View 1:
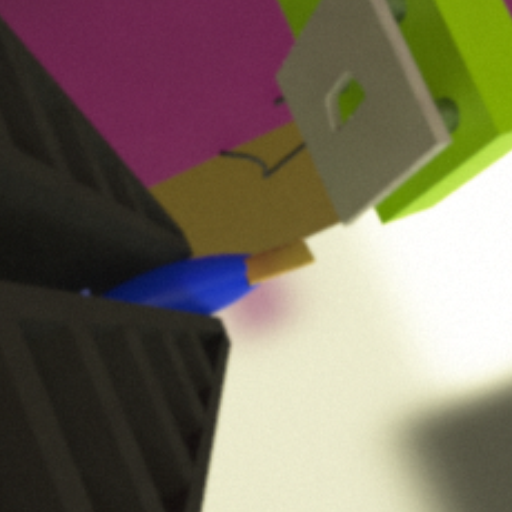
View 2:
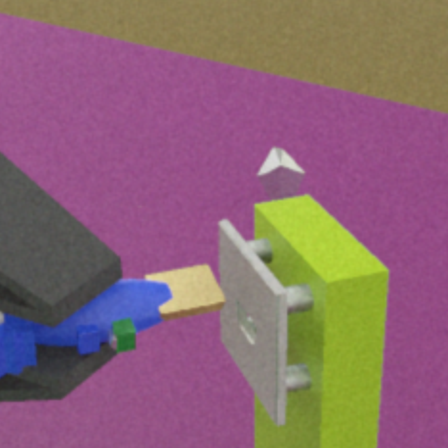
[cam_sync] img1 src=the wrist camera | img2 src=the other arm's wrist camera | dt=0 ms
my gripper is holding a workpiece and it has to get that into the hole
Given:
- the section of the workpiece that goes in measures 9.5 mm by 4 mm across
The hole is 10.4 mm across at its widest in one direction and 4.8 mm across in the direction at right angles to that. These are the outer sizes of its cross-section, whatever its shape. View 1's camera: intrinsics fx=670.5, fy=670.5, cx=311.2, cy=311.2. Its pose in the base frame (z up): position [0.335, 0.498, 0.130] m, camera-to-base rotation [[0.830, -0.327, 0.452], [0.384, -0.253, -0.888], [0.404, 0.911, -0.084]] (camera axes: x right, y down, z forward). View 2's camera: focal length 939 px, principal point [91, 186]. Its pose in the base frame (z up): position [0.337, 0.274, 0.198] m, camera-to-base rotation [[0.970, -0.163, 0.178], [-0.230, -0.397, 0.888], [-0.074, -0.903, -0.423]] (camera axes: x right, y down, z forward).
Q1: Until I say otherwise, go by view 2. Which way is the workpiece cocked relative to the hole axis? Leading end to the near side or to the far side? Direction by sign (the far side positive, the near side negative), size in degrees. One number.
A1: 0

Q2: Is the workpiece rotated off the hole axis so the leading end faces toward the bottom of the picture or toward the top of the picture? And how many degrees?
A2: 0 degrees

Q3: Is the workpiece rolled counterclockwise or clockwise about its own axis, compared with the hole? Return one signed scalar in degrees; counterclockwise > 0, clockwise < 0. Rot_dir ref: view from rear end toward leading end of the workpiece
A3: -13

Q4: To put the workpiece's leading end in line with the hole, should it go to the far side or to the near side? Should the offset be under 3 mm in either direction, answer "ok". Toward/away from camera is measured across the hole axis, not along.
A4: far side

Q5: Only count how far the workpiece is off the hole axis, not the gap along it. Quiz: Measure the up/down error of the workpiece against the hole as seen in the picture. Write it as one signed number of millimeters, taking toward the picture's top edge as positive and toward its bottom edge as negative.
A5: +7.0 mm

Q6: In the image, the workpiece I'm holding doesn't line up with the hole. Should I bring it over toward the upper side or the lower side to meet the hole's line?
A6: lower
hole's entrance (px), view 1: [342, 101]
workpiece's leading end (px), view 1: [299, 253]
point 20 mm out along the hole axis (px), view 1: [222, 128]
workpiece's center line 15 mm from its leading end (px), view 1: [212, 283]
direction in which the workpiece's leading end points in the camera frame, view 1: [0.83, -0.33, 0.45]
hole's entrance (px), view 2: [245, 323]
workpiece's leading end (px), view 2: [215, 289]
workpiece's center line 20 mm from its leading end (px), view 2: [103, 311]
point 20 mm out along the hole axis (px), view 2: [147, 343]
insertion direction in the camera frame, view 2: [0.97, -0.16, 0.18]
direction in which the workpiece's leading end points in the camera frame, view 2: [0.97, -0.16, 0.18]
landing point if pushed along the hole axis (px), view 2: [272, 278]
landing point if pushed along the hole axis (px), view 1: [353, 235]
